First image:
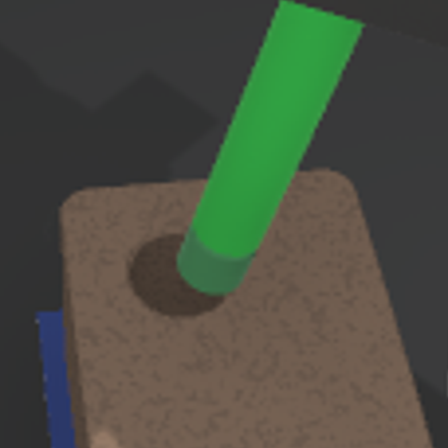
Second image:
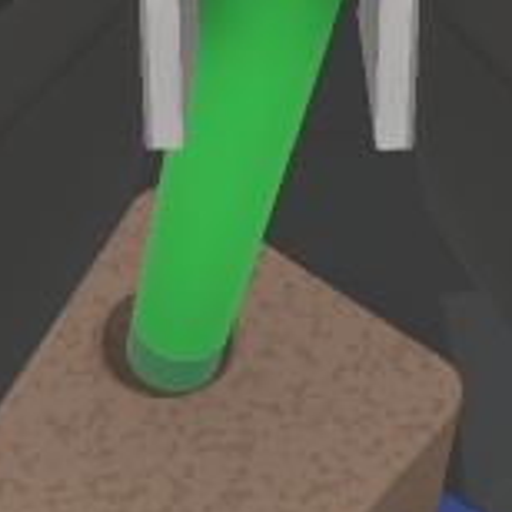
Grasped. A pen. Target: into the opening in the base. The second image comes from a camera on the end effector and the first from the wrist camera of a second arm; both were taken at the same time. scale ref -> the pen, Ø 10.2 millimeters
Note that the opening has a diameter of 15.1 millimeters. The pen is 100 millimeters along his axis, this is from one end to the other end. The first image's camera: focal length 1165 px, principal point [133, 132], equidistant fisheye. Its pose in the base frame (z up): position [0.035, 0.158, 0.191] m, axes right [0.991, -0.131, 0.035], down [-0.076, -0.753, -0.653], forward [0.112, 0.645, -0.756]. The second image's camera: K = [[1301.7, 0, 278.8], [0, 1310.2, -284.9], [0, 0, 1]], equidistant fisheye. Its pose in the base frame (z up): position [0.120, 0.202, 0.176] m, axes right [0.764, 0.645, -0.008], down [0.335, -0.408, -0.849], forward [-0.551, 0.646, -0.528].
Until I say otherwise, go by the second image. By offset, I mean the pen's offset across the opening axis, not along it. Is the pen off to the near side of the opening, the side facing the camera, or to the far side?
near

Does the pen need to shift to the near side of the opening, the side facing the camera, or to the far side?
far

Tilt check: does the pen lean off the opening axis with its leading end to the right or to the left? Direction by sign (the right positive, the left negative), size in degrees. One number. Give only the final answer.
-10

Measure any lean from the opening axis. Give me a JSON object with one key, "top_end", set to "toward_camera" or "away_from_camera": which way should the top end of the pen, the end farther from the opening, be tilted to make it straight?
{"top_end": "away_from_camera"}
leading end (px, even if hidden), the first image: [208, 270]
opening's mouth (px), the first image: [180, 271]
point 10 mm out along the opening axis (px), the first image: [185, 232]
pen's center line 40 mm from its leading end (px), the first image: [295, 73]
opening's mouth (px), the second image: [166, 335]
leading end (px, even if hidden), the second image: [172, 353]
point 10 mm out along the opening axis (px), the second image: [159, 287]
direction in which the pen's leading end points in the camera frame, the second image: [-0.18, 0.79, 0.59]
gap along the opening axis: 3.2 mm
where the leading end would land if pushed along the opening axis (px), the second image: [174, 367]
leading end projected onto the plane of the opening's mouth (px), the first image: [206, 282]

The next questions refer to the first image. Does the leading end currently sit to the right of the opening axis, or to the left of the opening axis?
right

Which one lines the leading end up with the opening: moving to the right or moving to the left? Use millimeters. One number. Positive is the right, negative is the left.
-4.1
